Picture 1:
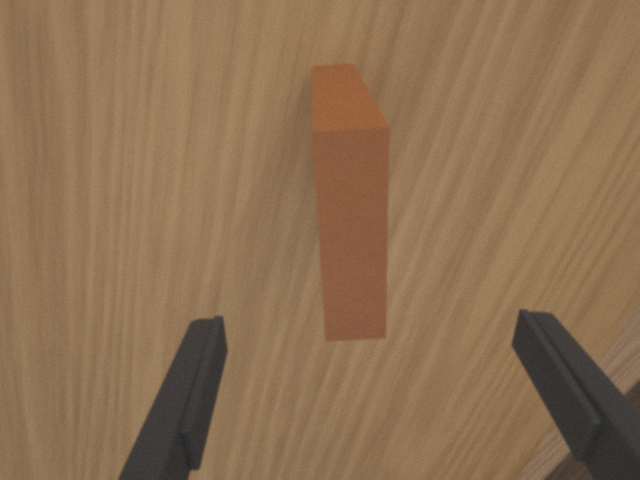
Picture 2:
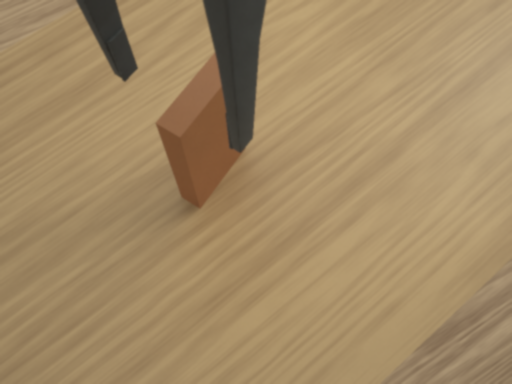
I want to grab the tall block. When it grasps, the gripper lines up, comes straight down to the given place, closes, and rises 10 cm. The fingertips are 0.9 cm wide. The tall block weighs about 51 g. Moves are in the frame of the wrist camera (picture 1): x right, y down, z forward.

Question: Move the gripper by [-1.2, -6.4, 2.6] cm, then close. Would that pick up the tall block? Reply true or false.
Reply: false
